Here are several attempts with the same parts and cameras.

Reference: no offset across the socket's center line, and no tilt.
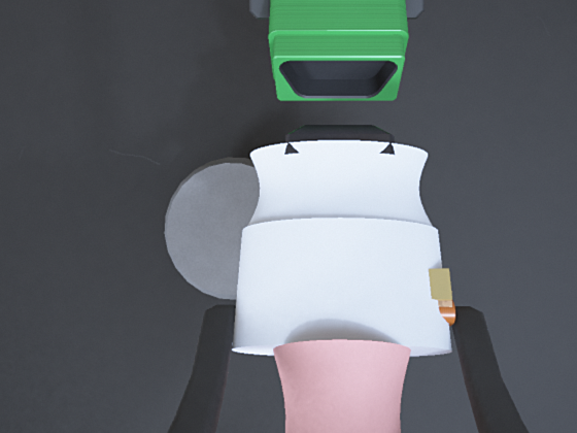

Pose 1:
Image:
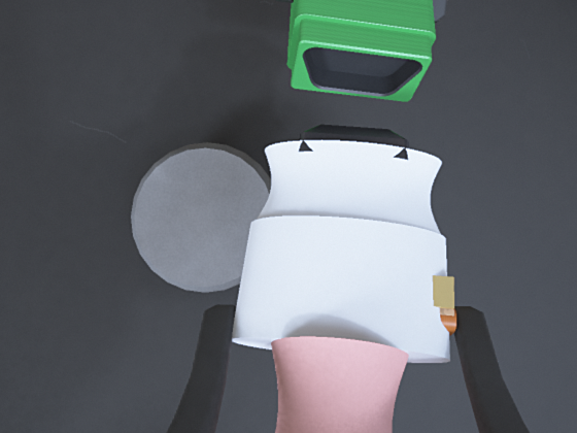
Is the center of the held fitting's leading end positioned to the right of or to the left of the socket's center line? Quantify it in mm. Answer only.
left, 1.4 mm
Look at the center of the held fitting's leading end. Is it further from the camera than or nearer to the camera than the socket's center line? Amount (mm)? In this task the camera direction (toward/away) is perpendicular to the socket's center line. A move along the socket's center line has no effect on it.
further, 4.9 mm
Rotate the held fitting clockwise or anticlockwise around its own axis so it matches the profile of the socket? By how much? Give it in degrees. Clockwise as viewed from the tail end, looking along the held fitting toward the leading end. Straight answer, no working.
clockwise, 10°
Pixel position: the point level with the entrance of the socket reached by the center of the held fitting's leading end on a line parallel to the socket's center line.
(353, 85)

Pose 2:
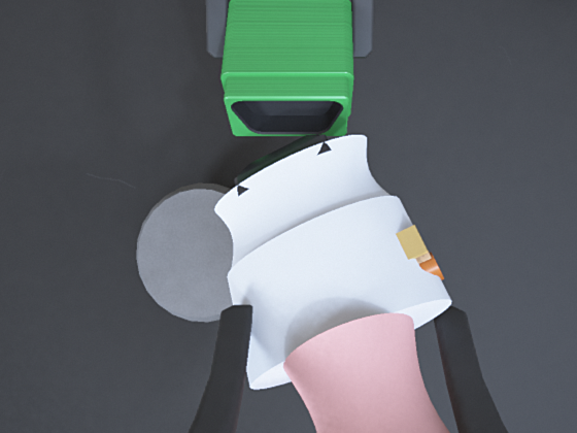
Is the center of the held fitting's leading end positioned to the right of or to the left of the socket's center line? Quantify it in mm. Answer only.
left, 0.9 mm
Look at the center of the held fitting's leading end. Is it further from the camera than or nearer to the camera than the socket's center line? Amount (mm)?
nearer, 2.1 mm
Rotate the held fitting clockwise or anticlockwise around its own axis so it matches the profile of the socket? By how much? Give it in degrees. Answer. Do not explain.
clockwise, 20°
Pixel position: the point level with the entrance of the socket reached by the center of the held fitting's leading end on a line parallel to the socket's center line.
(285, 114)

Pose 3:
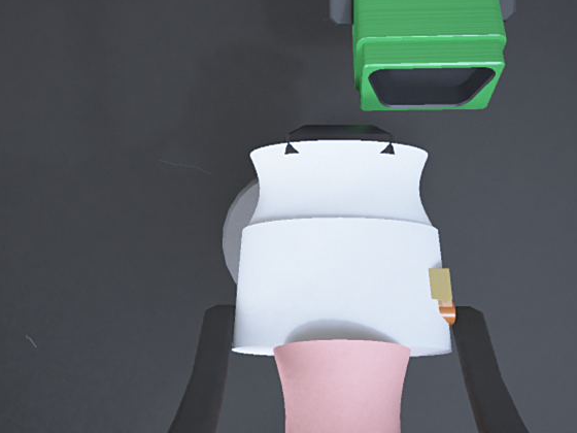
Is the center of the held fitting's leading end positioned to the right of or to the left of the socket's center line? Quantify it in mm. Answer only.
left, 24.7 mm
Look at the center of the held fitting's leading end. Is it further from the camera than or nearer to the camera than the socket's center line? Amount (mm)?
further, 2.2 mm
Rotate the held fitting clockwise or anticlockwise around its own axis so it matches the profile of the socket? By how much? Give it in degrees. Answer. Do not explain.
anticlockwise, 1°
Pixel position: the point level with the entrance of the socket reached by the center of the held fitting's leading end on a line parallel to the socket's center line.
(337, 101)

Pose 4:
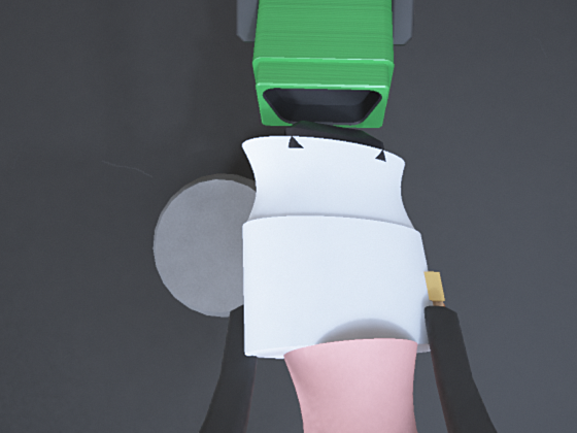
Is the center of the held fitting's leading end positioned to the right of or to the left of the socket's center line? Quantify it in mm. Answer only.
right, 1.3 mm
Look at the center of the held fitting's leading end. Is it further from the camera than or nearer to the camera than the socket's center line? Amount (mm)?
nearer, 2.3 mm
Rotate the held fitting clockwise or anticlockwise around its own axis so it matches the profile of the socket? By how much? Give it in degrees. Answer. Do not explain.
anticlockwise, 25°
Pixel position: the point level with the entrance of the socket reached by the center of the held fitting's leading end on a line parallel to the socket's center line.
(326, 103)

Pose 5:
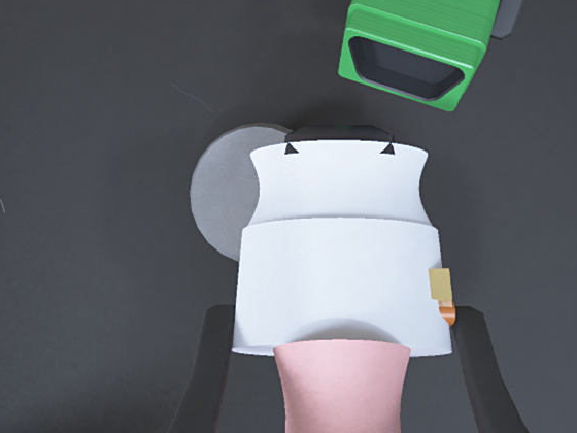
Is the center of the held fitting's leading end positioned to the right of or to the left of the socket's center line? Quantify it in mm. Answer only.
left, 10.2 mm
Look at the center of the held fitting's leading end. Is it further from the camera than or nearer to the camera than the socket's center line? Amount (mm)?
further, 5.4 mm
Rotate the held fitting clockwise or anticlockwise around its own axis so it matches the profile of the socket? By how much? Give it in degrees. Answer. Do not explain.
clockwise, 4°
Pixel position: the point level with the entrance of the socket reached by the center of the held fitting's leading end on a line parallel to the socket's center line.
(363, 72)
